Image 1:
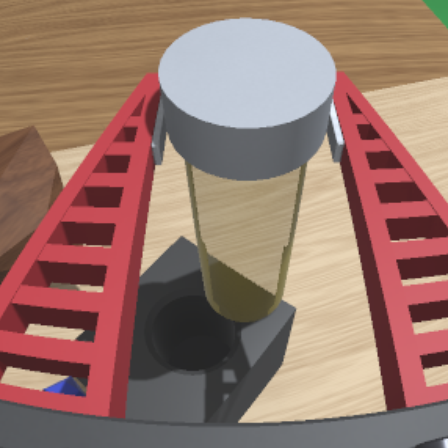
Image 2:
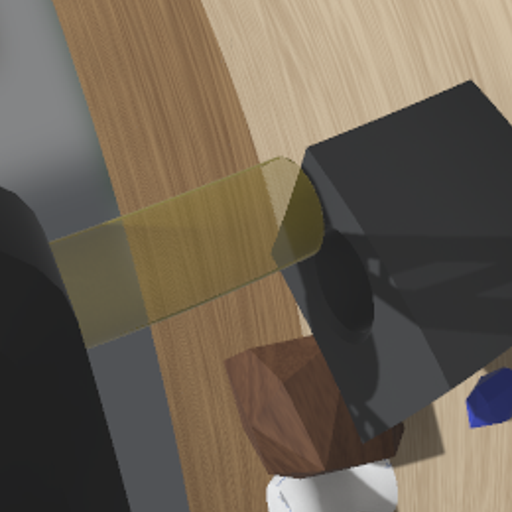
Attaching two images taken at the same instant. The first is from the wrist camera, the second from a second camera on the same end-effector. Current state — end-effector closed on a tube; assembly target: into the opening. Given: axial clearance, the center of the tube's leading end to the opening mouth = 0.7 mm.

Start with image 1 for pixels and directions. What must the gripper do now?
Tilt the tube's rear end 3 degrees away from the viewer, pivoting on its tip. Move the tube 18 mm to the left and 13 mm toward the viewer. Then push it straight in.
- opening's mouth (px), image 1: x=192, y=329
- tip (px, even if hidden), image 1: x=244, y=286
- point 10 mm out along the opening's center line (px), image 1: x=189, y=317
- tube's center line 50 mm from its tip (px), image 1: x=245, y=197
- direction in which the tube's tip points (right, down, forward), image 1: [-0.01, 0.73, 0.69]
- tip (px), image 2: x=296, y=205
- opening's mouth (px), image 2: x=337, y=284
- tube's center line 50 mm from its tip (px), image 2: x=113, y=279
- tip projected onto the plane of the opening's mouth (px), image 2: x=298, y=204
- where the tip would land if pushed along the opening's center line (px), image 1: x=244, y=287

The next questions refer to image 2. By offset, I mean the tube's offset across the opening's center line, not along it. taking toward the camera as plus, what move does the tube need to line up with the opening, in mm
+4 mm
